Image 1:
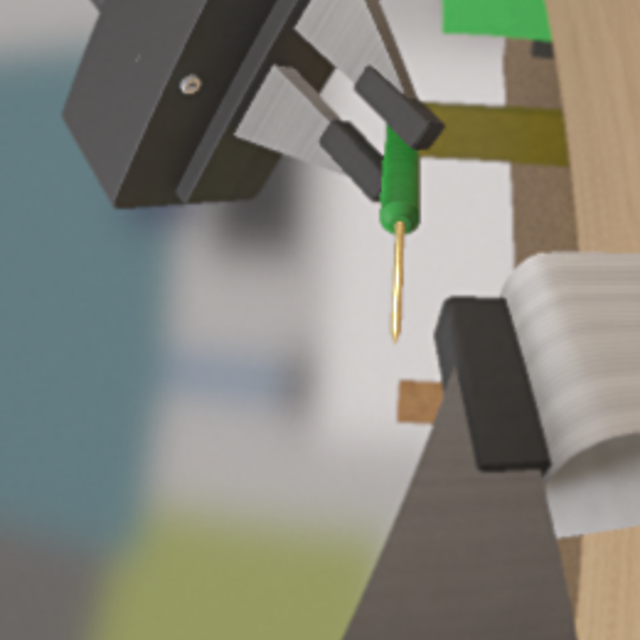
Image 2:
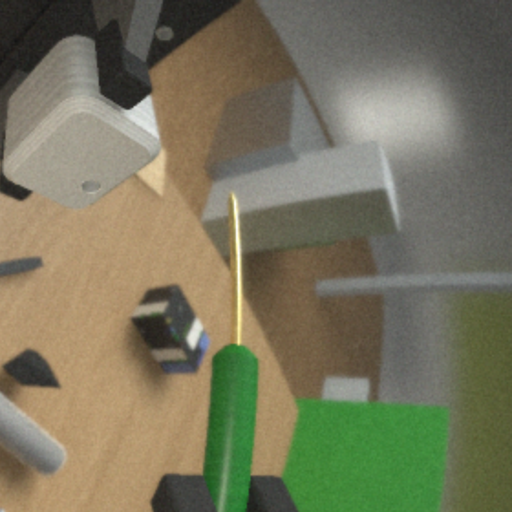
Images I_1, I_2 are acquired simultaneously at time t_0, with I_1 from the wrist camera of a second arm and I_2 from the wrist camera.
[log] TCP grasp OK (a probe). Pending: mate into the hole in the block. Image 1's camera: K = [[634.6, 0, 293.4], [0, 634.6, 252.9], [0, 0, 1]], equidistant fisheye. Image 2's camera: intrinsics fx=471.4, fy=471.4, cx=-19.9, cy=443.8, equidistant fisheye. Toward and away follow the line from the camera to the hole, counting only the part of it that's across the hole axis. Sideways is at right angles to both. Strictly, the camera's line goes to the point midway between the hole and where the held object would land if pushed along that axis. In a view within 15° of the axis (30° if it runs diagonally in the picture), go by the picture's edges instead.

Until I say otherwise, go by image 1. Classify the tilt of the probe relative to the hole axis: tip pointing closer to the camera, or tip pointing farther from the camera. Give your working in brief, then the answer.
Tip at [394, 344]
50 mm back along its center line: [401, 170]
If it were straight, that would be at [363, 158]
The difference has a component of 22.2 px farther from the camera
At about 3.87 px/mm, that's 22.2 / 3.87 = 5.7 mm
Its rear end leans asin(5.7 / 50) = 7° that way, so its tip points closer to the camera
So: Closer

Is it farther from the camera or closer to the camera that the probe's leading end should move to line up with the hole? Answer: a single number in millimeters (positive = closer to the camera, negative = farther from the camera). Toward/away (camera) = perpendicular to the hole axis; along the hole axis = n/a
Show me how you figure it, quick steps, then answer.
Image 1: tip at [394, 344], hole at [598, 338]
Image 2: tip at [231, 191], hole at [91, 187]
Let g be the gap along the axis, d the offset away from image 1's camera, and s the offset to the right in image 1
s ≈ -28.9 mm
In image 1 it looks 11.1 mm out along the axis: 0.83 g - 0.55 d - 0.11 s = 11.1
In image 2 it looks -0.6 mm out along the axis: 0.74 g + 0.61 d + 0.27 s = -0.6
Solving: g = 9.6 mm, d = 0.1 mm
So: +0.1

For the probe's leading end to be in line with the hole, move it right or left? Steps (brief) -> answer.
Tip at [394, 344], hole at [598, 338]
Gap along the axis ≈ 9.8 mm
Pushed straight in, it lands at [402, 397]
Its miss has a component of 205.8 px left
Scale that way ≈ 7.13 px/mm
Offset = 205.8 / 7.13 = 28.9 mm
So: Right

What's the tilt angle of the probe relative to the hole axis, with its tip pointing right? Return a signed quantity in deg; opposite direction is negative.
-8
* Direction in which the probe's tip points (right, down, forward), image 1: [-0.15, 0.63, -0.76]
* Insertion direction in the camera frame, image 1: [0.01, 0.67, -0.74]
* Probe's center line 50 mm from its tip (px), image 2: [227, 466]
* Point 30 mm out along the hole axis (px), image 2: [94, 307]
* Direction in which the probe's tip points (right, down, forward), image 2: [0.12, -0.99, 0.01]
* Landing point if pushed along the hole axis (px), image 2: [221, 155]
